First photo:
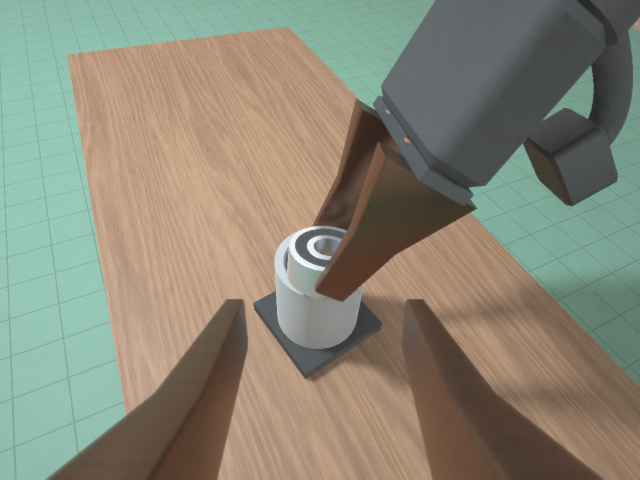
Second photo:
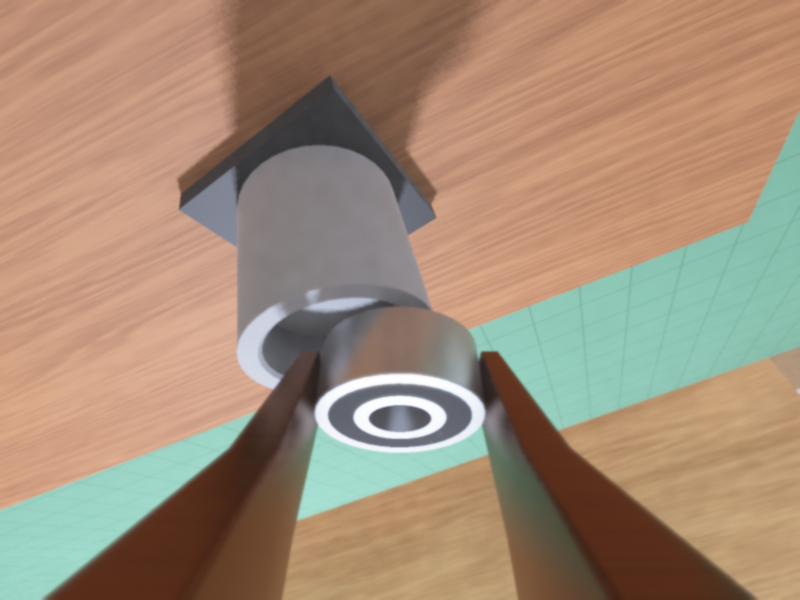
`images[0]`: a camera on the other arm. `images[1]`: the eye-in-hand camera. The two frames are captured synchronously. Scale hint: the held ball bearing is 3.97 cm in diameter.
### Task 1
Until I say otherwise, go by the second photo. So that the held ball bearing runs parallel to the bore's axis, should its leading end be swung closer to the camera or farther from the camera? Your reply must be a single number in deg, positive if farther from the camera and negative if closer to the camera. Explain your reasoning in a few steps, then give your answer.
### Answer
If it were straight, the held ball bearing would be seen about 61° from end-on
It's seen about 56° from end-on
Its back end leans 61 - 56 = 5° closer to the camera, so its leading end points farther from the camera
Answer: -5

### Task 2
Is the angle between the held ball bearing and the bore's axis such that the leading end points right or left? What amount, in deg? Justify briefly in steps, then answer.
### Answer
Leading end at [399, 355]
10 mm back along its center line: [399, 390]
If it were straight, that would be at [408, 390]
The difference has a component of 8.7 px left
At about 4.07 px/mm, that's 8.7 / 4.07 = 2.1 mm
Its back end leans asin(2.1 / 10) = 12° that way, so its leading end points right
Answer: right, 12°
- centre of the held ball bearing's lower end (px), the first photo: [324, 274]
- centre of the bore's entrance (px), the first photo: [321, 260]
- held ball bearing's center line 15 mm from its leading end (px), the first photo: [327, 251]
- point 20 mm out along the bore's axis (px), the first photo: [323, 235]
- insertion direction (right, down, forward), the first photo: [-0.05, 0.66, 0.75]
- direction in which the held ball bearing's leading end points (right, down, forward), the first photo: [-0.10, 0.81, 0.58]
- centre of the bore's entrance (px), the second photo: [341, 348]
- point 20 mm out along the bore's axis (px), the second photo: [353, 419]
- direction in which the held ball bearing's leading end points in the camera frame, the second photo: [0.00, -0.75, 0.66]
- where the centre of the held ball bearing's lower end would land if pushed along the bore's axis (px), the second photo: [395, 337]
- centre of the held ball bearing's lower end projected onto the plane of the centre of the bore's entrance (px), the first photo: [324, 281]

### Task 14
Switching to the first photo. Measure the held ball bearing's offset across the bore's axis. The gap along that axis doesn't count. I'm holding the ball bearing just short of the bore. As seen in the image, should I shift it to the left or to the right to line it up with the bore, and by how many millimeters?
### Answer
To the left, 2.5 mm

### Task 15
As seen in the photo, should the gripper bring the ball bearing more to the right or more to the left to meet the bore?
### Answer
It should bring it more to the left.
